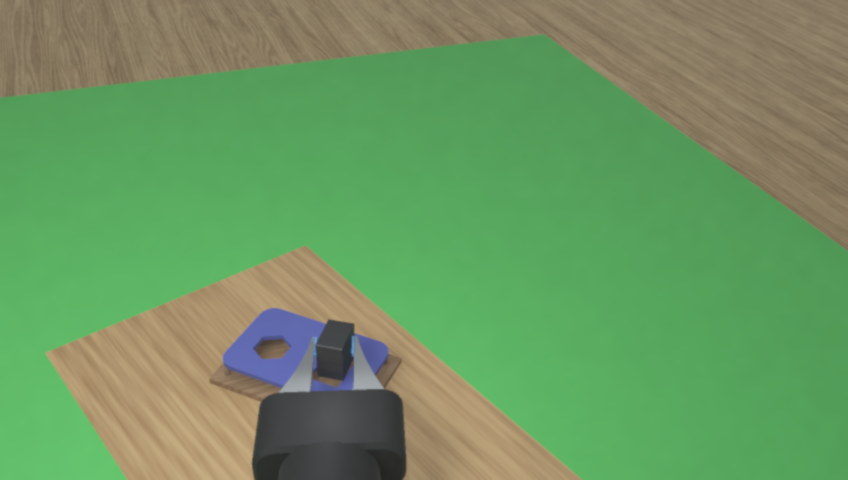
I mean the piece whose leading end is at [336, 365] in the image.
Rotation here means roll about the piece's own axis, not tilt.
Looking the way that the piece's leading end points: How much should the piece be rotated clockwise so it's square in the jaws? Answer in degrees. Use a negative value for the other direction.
-17
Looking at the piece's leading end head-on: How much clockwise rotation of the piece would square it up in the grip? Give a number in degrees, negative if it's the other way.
17
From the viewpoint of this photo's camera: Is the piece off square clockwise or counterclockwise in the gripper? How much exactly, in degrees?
clockwise, 17 degrees
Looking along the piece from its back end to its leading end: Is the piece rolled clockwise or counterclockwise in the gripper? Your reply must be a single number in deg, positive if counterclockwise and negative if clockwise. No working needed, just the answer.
-17
